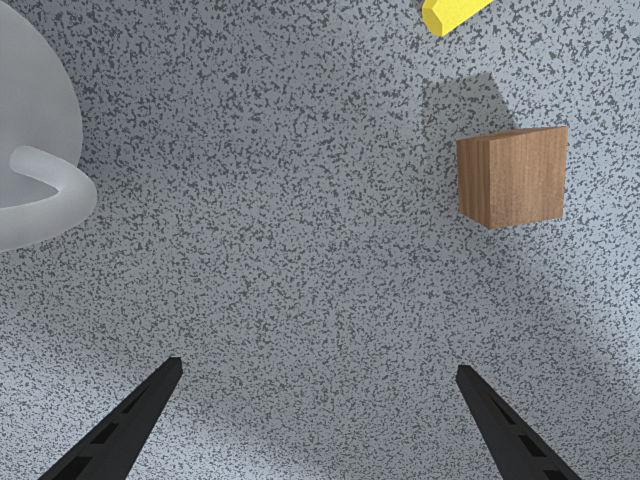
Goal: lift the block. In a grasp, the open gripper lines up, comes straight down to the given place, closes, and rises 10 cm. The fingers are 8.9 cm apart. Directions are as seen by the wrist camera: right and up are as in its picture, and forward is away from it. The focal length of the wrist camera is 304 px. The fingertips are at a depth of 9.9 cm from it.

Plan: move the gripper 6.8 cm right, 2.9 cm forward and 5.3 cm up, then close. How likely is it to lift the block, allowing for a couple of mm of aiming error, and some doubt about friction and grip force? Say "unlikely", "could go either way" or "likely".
could go either way
